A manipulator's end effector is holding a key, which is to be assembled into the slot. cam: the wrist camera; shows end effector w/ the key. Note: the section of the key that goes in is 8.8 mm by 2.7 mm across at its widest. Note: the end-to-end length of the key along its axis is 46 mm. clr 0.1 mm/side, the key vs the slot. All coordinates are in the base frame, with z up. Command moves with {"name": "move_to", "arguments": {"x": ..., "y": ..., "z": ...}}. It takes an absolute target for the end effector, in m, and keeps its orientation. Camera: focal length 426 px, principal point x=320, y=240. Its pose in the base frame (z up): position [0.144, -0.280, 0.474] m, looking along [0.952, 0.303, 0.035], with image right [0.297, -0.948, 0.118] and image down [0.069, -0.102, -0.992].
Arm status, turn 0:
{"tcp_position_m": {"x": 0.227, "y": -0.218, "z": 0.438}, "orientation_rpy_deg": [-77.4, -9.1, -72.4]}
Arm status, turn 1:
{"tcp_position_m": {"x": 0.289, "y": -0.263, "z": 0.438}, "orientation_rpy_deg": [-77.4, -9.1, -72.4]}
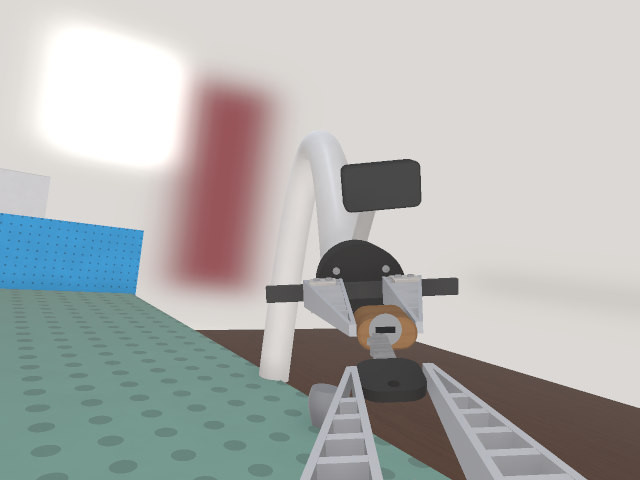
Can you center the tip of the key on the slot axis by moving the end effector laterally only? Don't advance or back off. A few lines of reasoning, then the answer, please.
Now at {"x": 0.289, "y": -0.263, "z": 0.438}
Move by {"x": 0.002, "y": -0.006, "z": -0.001}
x: 0.289 + 0.002 = 0.291
y: -0.263 - 0.006 = -0.269
z: 0.438 - 0.001 = 0.437
So: {"name": "move_to", "arguments": {"x": 0.291, "y": -0.269, "z": 0.437}}

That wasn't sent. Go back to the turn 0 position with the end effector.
{"name": "move_to", "arguments": {"x": 0.227, "y": -0.218, "z": 0.438}}

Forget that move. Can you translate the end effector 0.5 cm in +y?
{"name": "move_to", "arguments": {"x": 0.289, "y": -0.258, "z": 0.438}}
